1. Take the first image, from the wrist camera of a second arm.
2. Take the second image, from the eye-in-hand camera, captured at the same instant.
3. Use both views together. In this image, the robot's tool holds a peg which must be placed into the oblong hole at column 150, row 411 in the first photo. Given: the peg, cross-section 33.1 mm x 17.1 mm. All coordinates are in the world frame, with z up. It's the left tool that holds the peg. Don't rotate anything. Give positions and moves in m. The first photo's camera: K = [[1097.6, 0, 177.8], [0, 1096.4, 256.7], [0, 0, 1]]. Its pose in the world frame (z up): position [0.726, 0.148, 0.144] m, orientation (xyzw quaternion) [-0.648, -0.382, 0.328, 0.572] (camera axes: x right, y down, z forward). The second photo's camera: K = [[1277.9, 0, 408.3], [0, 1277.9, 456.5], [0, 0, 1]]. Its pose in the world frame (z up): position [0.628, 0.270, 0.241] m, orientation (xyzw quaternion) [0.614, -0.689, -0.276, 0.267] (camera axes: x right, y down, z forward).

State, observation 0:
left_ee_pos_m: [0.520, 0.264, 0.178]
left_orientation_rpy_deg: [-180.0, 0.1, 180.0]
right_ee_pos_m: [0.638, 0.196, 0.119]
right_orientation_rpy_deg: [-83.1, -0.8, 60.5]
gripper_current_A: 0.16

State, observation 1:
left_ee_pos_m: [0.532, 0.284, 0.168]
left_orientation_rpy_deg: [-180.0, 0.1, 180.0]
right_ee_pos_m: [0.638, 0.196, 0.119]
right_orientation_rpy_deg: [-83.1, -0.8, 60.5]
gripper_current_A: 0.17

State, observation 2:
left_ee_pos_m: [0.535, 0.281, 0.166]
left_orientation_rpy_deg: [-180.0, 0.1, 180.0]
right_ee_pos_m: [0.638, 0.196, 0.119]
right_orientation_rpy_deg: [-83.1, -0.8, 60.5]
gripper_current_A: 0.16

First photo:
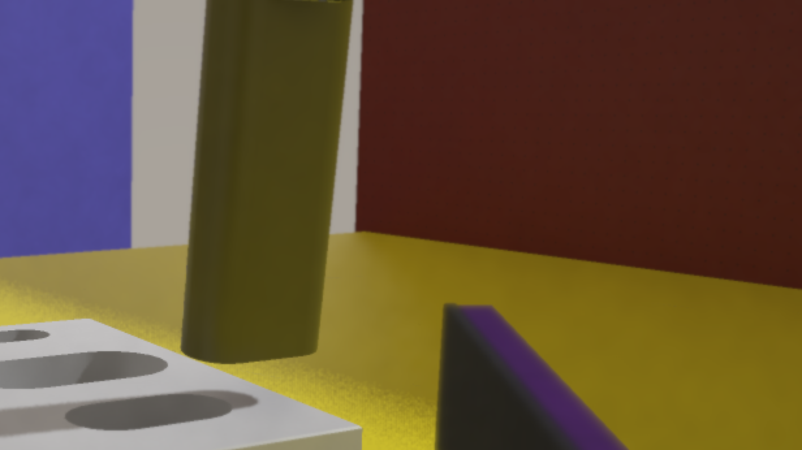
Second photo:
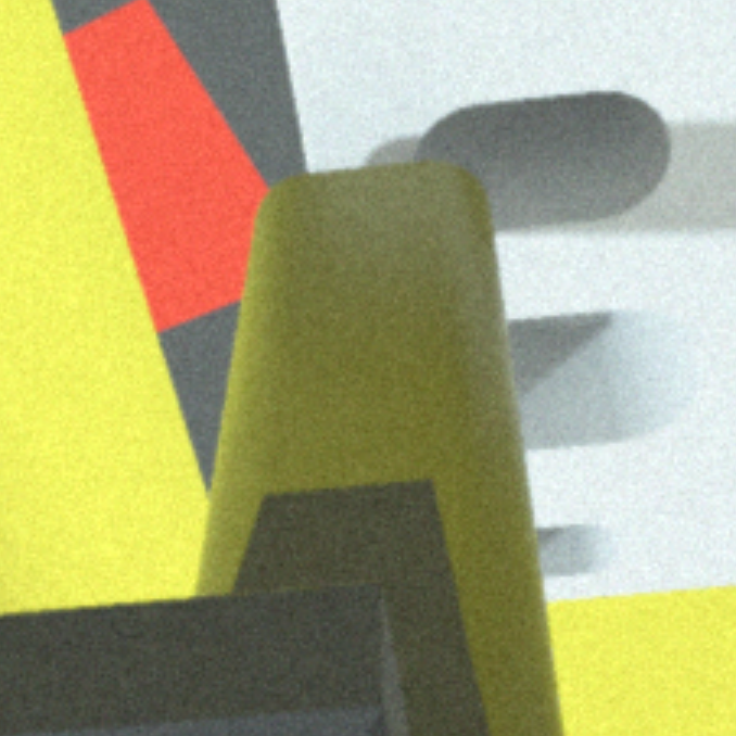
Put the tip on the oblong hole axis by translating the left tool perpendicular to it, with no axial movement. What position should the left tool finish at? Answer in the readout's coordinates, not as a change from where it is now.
[0.534, 0.256, 0.166]
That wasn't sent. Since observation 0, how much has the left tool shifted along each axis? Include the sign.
[0.015, 0.017, -0.012]
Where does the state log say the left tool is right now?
[0.535, 0.281, 0.166]
